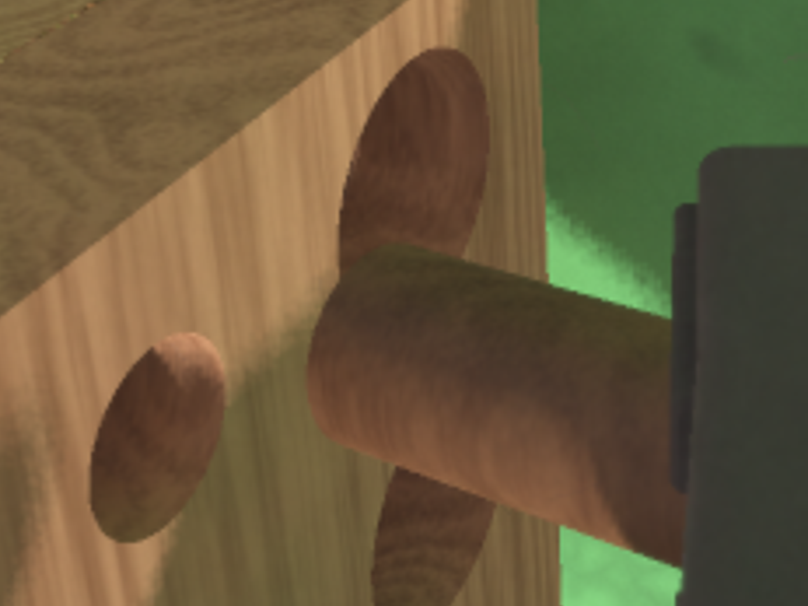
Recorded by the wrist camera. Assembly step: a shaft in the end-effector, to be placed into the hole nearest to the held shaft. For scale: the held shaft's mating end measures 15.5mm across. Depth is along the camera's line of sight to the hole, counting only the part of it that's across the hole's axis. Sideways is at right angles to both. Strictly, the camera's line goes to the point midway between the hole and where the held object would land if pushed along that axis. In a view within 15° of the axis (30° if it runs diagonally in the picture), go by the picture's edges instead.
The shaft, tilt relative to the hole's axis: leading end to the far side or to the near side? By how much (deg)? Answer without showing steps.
Far side, 10°

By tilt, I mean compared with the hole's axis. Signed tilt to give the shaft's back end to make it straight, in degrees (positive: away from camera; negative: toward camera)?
+10°

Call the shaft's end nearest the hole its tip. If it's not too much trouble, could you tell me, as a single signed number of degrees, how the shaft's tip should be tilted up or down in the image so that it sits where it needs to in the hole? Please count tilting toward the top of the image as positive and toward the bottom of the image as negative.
-2°

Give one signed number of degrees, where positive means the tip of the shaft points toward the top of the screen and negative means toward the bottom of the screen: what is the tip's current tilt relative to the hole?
2
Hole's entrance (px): (160, 436)
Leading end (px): (378, 344)
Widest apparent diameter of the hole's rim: 223 px
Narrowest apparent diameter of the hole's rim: 116 px
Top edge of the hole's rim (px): (197, 334)
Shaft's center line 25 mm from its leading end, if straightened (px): (683, 429)
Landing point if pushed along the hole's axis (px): (212, 297)
